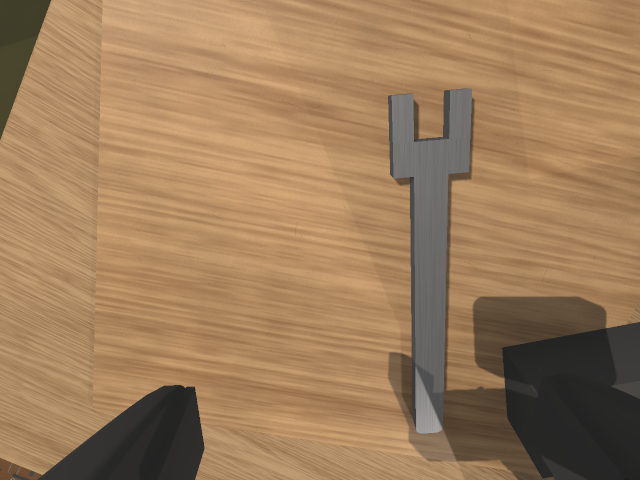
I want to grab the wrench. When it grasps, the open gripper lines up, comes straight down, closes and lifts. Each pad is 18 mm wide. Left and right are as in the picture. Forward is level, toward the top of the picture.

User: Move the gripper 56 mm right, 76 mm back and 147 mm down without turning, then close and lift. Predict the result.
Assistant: It's held firmly, and lifts cleanly.

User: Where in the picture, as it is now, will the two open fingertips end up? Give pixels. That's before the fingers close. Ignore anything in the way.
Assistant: (362, 338) and (483, 334)

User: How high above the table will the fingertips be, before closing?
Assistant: 6 mm
